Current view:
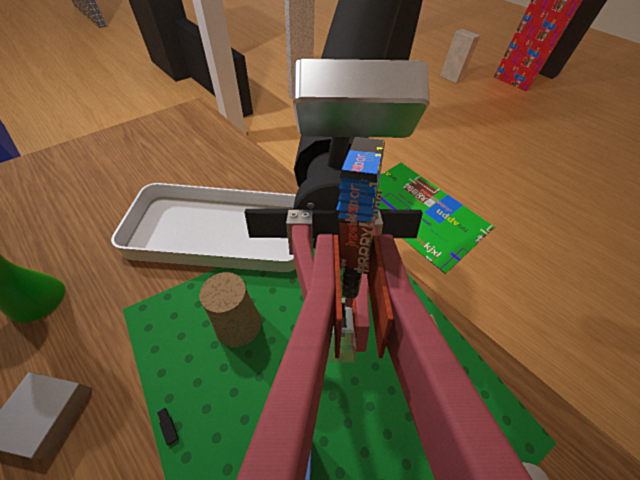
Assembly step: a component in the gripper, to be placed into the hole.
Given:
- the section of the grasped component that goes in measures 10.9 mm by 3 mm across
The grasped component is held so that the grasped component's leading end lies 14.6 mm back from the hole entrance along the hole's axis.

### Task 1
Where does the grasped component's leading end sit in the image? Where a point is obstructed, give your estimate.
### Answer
(350, 297)

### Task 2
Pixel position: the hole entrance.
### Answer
(340, 314)

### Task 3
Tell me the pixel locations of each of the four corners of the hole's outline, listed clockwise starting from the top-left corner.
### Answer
(334, 303), (344, 303), (345, 326), (335, 326)

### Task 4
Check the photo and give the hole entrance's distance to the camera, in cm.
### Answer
13.9 cm

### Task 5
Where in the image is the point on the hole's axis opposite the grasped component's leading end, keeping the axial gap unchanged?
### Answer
(341, 294)

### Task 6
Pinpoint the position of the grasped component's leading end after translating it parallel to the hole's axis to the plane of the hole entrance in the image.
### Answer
(348, 317)

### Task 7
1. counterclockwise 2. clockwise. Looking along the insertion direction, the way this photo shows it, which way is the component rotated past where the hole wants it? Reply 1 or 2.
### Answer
2

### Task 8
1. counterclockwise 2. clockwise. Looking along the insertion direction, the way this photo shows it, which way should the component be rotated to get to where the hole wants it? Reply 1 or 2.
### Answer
1

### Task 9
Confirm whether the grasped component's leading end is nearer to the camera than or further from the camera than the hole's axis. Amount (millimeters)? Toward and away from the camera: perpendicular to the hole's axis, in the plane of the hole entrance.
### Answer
nearer, 0.9 mm

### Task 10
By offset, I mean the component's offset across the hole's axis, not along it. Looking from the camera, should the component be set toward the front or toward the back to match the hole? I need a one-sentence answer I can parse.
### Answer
It should be set toward the back.

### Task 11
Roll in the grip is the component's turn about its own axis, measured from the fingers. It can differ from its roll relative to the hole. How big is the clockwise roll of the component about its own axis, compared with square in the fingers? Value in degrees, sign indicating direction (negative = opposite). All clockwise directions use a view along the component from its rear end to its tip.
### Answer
+13.5

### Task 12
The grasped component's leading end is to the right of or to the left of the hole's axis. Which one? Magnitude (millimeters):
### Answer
right, 3.9 mm

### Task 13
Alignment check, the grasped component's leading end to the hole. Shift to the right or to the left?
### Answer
left

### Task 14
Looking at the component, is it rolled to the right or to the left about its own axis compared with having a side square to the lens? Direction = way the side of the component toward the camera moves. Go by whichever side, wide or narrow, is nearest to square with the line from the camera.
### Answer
left

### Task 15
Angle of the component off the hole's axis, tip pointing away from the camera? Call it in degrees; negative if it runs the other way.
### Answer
0.0
